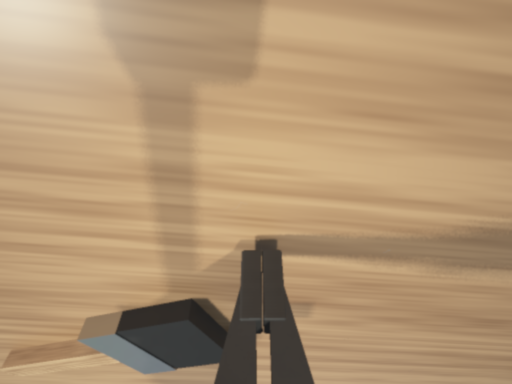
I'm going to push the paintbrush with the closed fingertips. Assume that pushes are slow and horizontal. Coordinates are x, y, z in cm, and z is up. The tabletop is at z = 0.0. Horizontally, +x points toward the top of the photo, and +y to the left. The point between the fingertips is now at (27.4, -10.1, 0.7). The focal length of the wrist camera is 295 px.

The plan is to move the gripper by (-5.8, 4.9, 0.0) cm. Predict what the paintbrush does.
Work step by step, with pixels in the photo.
The push goes from (261, 258) to (172, 319).
In the photo, it goes mostly left.
The center of mass is at (130, 346).
The push's line passes through the center of mass.
Pushing left, through the center of mass, slides it with almost no turn.
Answer: It slides along with almost no turn.

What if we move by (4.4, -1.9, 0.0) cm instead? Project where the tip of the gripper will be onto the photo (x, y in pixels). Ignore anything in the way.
(323, 178)
